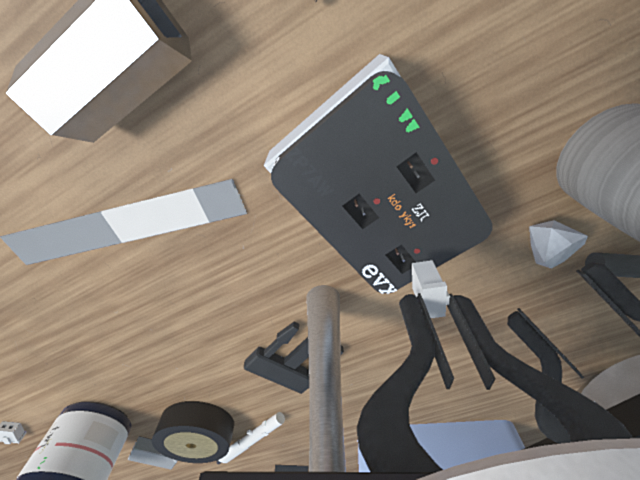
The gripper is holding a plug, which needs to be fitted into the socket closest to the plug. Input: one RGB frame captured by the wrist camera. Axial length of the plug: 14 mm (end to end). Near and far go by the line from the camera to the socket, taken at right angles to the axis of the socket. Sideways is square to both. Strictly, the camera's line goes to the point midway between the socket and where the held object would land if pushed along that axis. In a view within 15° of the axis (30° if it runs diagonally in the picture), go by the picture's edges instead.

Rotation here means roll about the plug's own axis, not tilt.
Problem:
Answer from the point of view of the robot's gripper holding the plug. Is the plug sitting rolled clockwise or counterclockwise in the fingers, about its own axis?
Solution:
Counterclockwise
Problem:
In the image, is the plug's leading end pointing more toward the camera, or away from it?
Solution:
Away
